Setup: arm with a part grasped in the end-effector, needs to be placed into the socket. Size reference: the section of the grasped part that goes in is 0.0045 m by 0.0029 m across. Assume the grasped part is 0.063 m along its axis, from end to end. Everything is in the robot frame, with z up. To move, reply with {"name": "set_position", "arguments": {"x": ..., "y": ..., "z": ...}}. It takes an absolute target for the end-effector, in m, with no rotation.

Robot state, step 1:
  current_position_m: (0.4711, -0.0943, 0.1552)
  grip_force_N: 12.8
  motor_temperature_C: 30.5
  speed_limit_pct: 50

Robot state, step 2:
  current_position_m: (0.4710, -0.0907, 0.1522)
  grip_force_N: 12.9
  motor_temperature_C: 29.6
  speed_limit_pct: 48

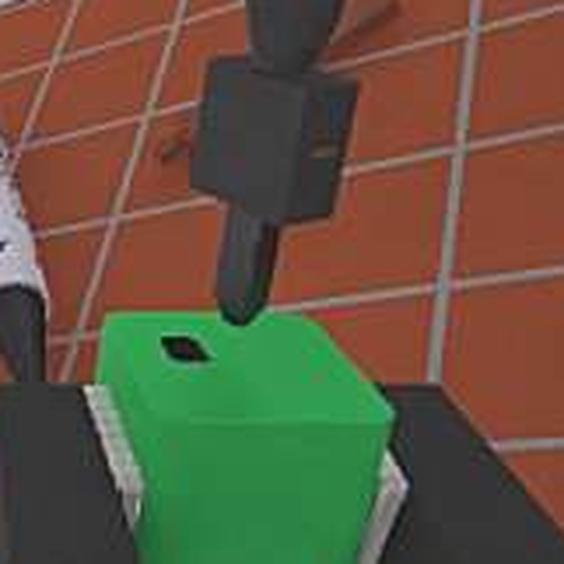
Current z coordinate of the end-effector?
0.1522 m
